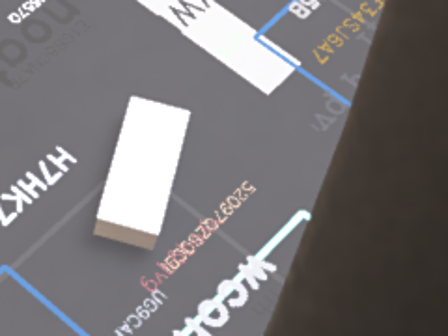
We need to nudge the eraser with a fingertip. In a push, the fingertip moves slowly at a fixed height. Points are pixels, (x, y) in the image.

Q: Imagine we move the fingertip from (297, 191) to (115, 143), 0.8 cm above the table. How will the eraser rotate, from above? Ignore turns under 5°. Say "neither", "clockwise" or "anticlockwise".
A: anticlockwise
